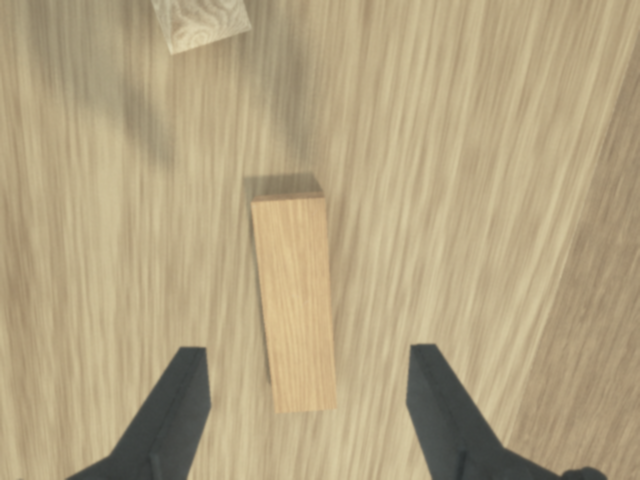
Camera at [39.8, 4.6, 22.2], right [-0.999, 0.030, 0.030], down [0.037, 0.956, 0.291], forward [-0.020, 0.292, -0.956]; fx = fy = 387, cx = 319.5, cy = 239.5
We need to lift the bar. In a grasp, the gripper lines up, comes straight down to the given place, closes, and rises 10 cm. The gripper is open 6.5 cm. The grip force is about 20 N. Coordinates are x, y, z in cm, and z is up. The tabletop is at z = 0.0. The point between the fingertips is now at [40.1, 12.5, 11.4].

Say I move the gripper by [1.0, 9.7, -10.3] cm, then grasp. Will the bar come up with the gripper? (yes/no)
yes
